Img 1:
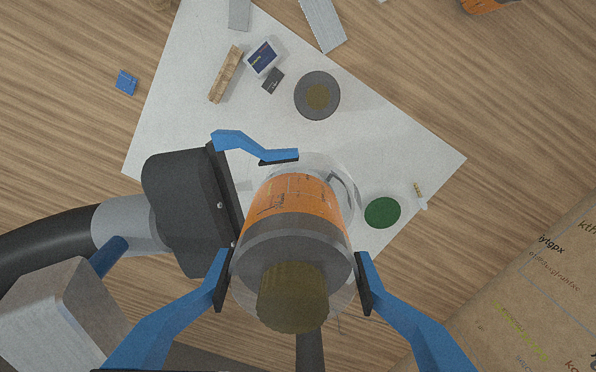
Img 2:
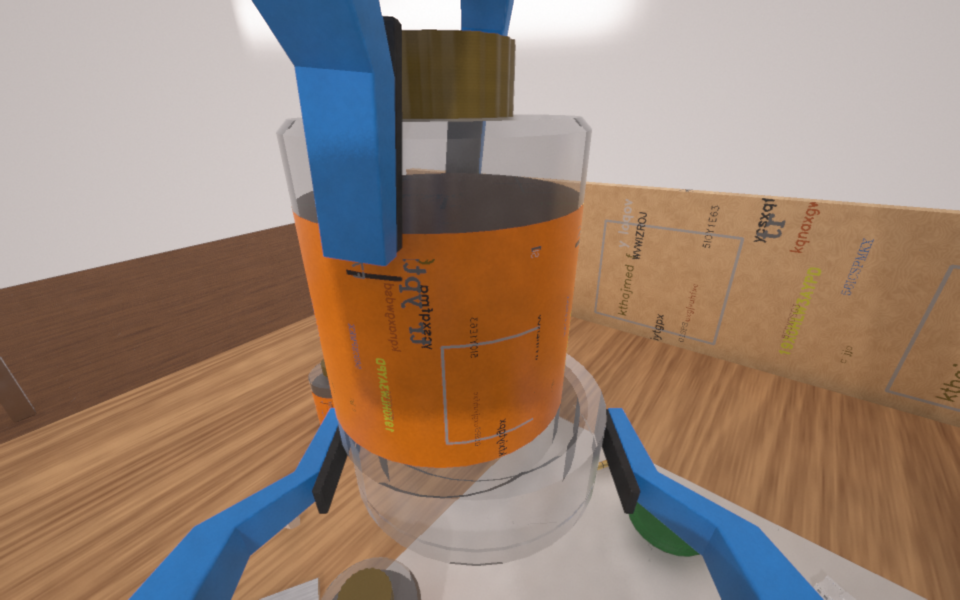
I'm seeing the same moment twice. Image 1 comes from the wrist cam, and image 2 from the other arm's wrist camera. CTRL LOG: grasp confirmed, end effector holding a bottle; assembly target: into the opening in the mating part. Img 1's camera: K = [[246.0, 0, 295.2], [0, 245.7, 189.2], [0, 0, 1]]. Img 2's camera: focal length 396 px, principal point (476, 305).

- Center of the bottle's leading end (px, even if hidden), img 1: (295, 205)
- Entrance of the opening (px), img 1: (309, 211)
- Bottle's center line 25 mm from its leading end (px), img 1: (294, 225)
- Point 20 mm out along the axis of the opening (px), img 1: (311, 227)
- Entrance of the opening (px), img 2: (476, 390)
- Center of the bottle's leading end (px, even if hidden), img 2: (451, 410)
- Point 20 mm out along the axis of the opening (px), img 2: (476, 332)
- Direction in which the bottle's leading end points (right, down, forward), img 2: [0.01, 0.89, 0.45]
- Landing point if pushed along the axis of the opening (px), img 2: (451, 411)
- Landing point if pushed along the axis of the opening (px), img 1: (295, 204)
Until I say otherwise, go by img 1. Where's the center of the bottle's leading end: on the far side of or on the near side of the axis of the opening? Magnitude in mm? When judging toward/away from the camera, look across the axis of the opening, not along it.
Near side, 6 mm
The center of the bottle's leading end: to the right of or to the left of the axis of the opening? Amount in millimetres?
Left, 10 mm
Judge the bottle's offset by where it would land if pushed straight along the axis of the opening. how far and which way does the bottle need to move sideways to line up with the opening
10 mm right
